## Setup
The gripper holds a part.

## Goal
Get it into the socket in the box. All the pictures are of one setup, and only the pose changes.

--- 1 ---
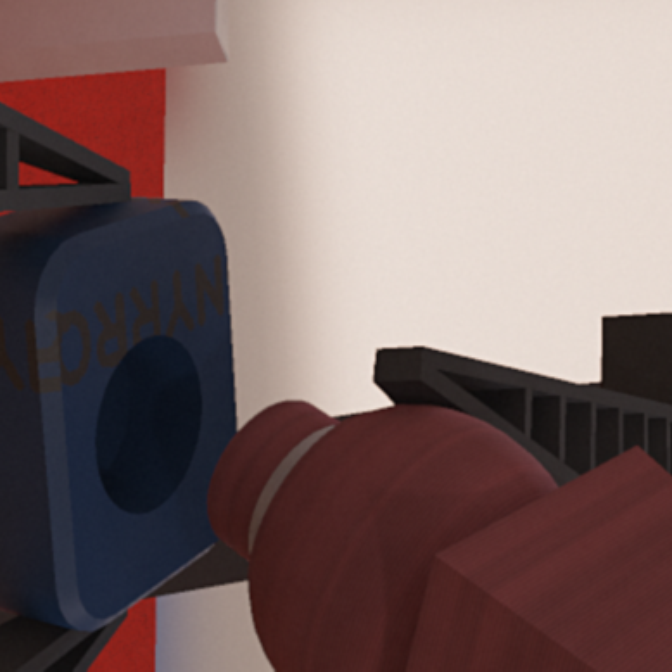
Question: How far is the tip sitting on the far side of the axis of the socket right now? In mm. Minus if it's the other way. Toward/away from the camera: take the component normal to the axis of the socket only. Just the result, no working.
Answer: +3.8
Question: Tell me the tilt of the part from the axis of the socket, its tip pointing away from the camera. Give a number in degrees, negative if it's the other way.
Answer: +5.3
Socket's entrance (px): (151, 423)
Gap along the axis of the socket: 11.5 mm

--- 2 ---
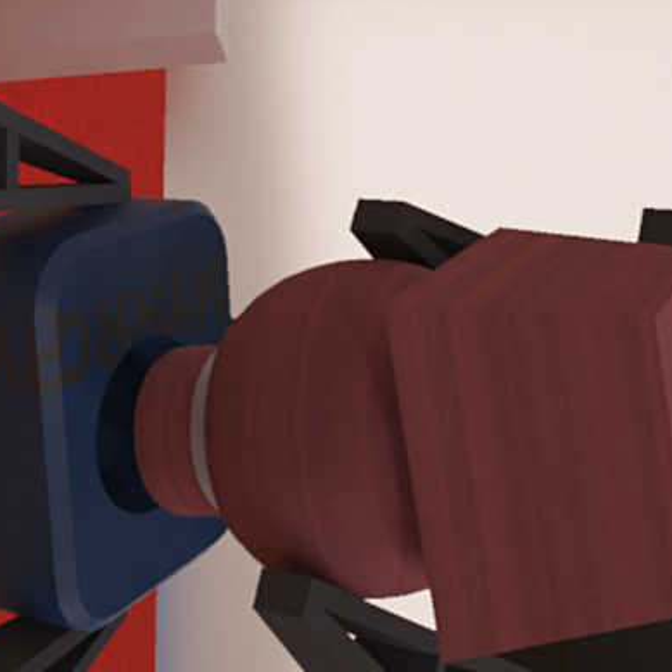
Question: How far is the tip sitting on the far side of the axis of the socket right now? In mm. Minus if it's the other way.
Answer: -4.3
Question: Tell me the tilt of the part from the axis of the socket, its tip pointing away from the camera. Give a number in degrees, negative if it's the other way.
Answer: -1.6
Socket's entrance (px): (151, 423)
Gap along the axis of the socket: 6.2 mm

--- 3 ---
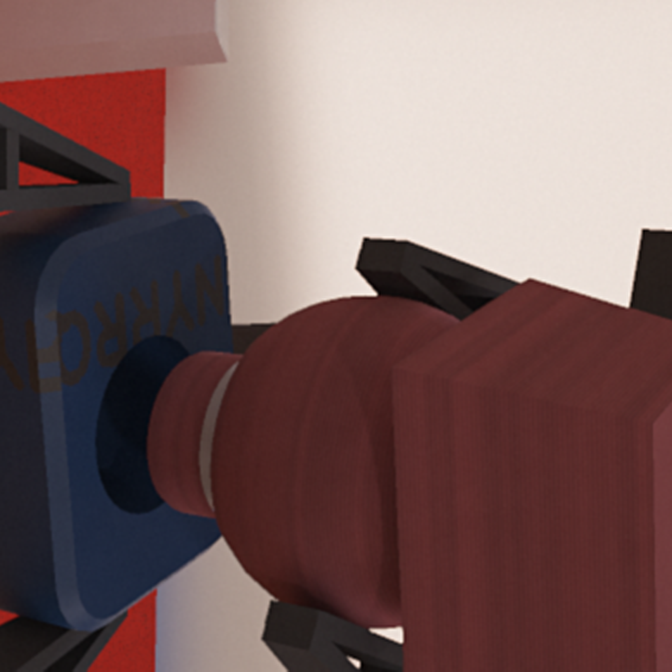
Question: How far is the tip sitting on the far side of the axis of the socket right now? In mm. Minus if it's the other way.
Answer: 0.0
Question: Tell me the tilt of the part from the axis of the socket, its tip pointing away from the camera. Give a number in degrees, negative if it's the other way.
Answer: 0.0
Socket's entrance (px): (151, 423)
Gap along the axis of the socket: 5.0 mm

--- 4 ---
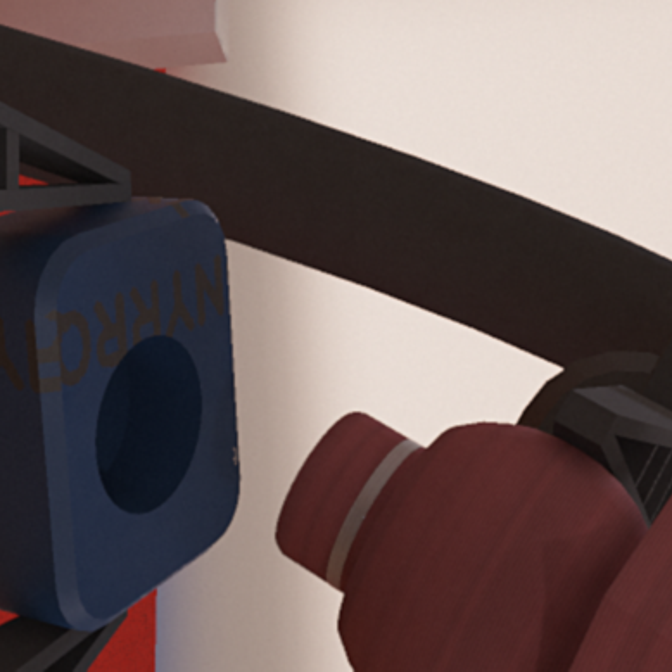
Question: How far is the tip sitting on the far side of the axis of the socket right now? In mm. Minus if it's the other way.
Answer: +5.8
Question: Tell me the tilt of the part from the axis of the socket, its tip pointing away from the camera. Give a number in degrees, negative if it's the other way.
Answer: -10.6
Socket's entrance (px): (151, 423)
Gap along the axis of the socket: 16.8 mm

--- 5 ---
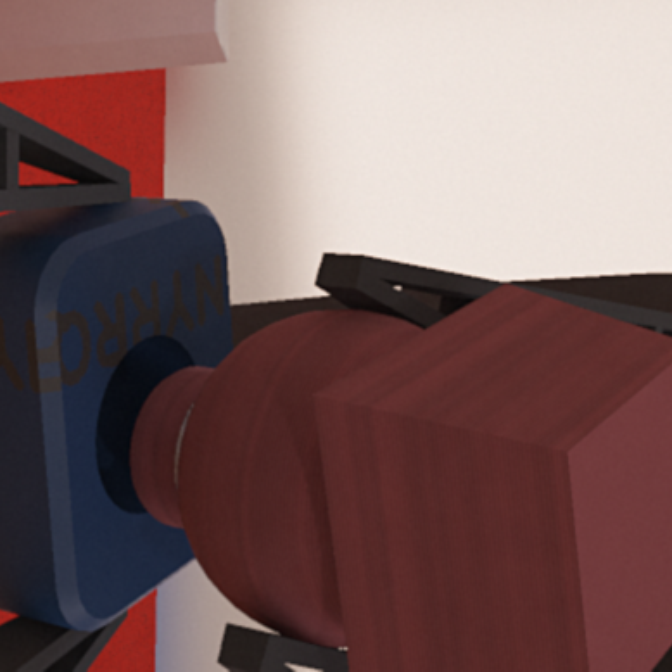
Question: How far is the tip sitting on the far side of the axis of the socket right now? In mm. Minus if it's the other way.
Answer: +1.1
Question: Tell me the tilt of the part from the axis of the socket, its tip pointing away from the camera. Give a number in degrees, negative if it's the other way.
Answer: +8.2
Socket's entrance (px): (151, 423)
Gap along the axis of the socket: 3.5 mm

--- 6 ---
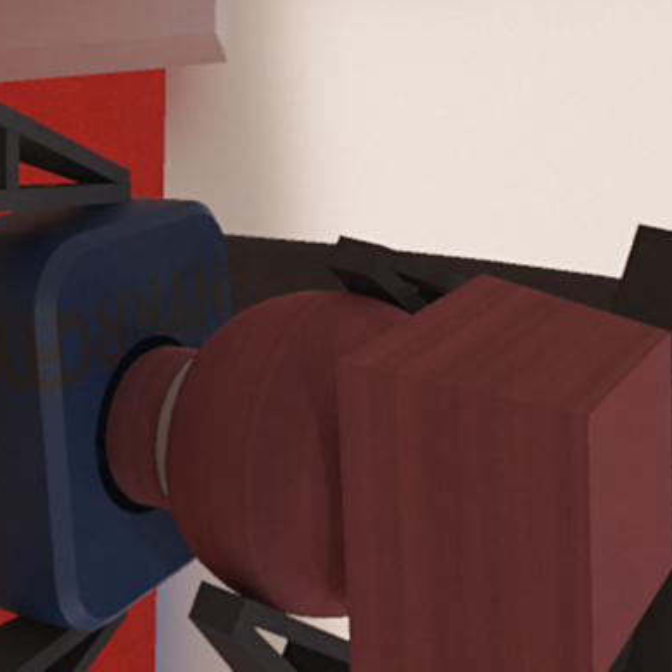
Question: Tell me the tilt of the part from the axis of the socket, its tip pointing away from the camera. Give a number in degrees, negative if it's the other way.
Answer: 0.0
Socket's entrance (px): (151, 423)
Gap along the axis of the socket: 0.2 mm

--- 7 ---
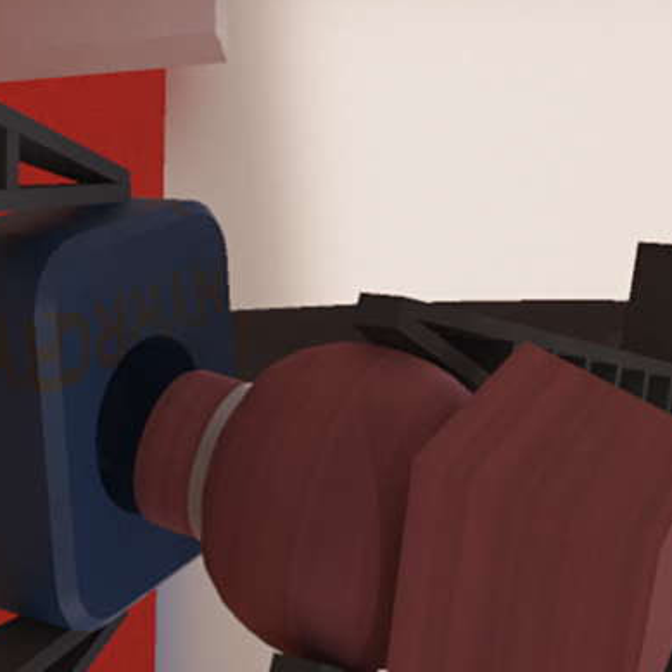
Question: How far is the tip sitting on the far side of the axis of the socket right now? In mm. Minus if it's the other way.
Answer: +0.9
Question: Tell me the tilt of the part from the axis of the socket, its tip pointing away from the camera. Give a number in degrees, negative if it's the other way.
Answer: -7.9
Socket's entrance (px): (151, 423)
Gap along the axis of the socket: 2.7 mm

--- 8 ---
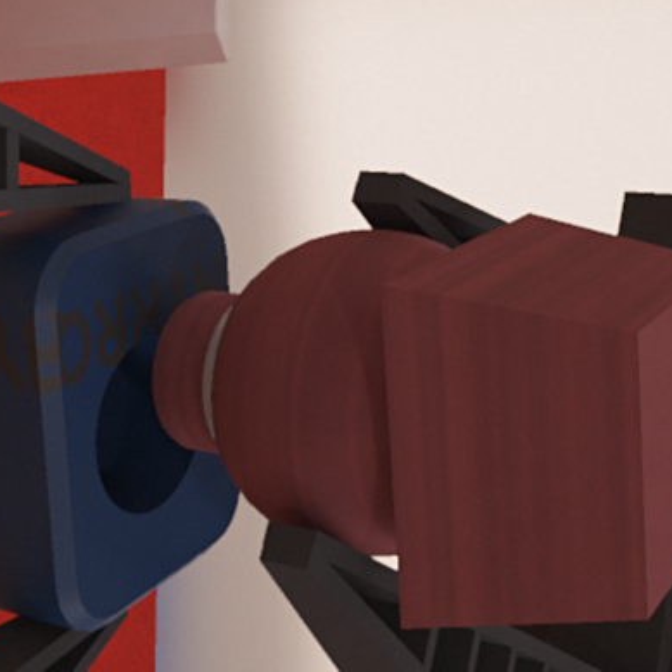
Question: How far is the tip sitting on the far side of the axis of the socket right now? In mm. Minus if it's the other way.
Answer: +0.4
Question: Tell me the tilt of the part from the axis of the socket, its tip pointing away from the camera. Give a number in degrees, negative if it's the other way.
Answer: +2.3
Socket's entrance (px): (151, 423)
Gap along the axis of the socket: 4.4 mm
